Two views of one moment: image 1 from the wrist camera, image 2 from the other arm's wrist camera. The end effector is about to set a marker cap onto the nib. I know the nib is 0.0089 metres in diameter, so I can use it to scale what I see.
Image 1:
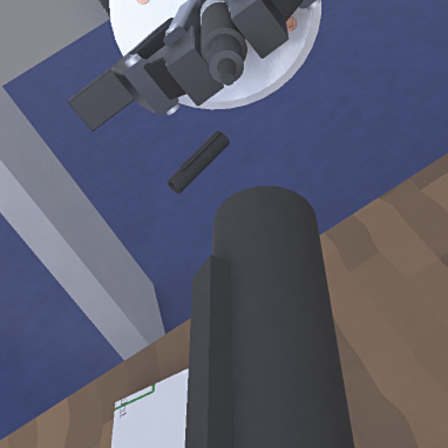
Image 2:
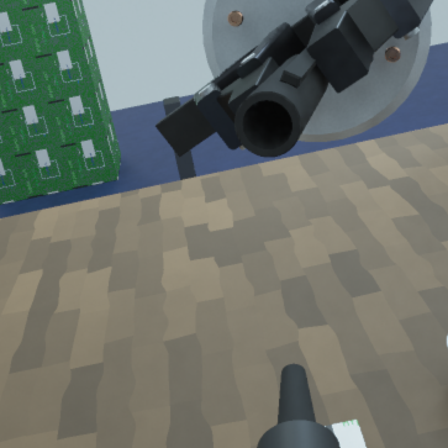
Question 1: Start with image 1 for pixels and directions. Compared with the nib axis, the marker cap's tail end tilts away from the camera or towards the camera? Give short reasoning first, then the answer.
If it were straight, the marker cap would be seen about 28° from end-on
It's seen about 43° from end-on
Its tail end leans 43 - 28 = 15° away from the camera, so its leading end points towards the camera
=> Away
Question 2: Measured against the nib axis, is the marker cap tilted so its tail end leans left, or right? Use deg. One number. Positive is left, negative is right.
4
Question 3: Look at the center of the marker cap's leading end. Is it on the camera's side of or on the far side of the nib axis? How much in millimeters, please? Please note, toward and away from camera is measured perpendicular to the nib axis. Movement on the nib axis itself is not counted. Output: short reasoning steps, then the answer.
Image 1: leading end at [264, 224], nib at [228, 79]
Image 2: leading end at [267, 125], nib at [293, 373]
Let g be the gap along the axis, d the offset away from image 1's camera, and s the offset to the right in image 1
s ≈ 1.9 mm
In image 1 it looks 18.4 mm out along the axis: 0.28 g + 0.96 d - 0.02 s = 18.4
In image 2 it looks 45.5 mm out along the axis: 0.68 g - 0.66 d - 0.32 s = 45.5
Solving: g = 67.4 mm, d = -0.4 mm
=> 0.4 mm to the camera's side
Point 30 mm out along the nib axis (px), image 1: [235, 126]
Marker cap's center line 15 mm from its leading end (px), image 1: [271, 322]
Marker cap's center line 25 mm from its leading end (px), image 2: [287, 100]
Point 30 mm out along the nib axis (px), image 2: [284, 227]
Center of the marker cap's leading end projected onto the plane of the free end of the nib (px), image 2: [276, 377]
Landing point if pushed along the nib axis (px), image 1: [237, 76]
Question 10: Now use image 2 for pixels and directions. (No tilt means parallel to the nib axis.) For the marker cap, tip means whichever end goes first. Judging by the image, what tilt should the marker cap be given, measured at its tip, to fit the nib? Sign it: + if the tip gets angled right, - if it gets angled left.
10°
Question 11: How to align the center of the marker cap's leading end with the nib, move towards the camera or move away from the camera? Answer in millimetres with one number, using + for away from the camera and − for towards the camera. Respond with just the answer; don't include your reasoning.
-0.6
